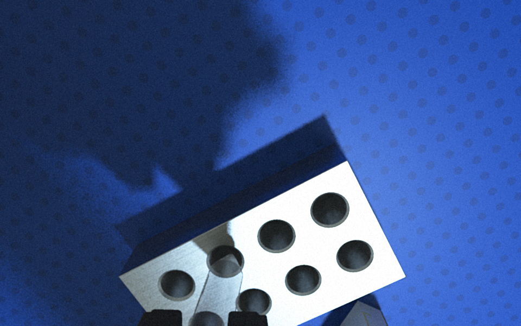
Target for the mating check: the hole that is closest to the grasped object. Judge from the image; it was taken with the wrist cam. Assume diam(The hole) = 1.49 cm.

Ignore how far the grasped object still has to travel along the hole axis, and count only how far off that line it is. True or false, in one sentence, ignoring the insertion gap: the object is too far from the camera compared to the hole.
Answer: False, it is not too far from the camera.
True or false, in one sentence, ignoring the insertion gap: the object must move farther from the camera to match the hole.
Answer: True, it must move farther from the camera.
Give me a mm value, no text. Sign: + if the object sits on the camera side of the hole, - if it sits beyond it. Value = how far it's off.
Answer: 3
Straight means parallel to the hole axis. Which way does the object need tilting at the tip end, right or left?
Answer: Left
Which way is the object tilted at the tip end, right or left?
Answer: Right
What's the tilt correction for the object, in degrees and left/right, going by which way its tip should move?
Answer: 5.4° left
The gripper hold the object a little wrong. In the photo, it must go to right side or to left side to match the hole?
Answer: Left side
